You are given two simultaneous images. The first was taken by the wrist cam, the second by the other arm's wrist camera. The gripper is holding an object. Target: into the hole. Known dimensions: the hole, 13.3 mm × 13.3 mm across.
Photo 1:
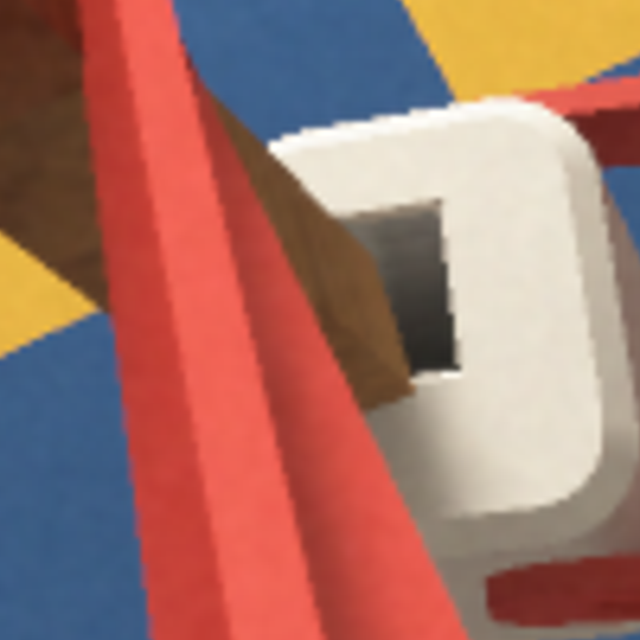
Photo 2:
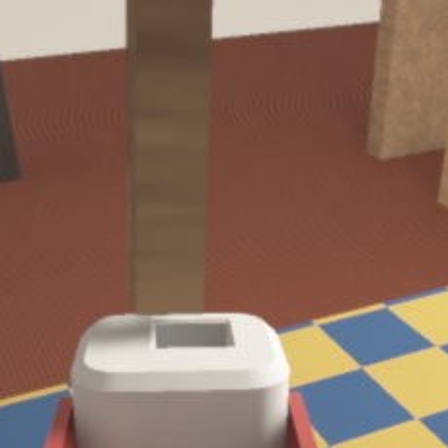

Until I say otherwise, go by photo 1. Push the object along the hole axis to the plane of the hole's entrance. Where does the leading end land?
(339, 364)
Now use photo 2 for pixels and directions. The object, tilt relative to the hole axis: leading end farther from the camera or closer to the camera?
Closer
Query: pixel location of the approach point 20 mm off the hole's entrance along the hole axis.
(190, 221)
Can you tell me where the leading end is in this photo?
(163, 306)
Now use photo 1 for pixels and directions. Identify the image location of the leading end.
(326, 350)
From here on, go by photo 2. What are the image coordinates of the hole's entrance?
(192, 332)
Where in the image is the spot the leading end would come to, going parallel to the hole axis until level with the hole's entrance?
(164, 327)
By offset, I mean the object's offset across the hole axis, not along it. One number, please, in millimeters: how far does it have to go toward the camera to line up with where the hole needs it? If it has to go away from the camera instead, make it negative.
+2.8 mm
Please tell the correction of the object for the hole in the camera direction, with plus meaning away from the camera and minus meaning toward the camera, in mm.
-2.8 mm
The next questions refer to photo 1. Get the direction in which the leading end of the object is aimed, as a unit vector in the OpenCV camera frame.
[0.42, 0.47, 0.78]
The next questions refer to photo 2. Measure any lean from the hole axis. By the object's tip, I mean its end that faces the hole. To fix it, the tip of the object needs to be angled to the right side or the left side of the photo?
It needs to be angled to the right side.
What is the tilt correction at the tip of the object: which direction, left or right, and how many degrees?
Right, 2.2°
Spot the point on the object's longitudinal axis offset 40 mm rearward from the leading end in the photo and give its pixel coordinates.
(167, 66)
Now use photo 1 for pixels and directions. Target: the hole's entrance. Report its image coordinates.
(366, 298)
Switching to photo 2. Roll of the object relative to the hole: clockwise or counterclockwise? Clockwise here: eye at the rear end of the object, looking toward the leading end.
Counterclockwise
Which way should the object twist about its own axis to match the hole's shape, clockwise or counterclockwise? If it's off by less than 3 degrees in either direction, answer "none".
Clockwise
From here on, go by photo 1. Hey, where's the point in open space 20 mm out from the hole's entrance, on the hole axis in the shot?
(302, 219)
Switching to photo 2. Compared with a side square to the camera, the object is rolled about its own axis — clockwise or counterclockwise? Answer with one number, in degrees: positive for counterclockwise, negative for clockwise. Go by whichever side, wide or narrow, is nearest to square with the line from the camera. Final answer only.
11.3
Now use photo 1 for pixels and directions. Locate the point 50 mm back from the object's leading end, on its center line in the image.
(60, 112)
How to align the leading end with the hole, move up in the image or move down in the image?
Up
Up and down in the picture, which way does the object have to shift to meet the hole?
Up
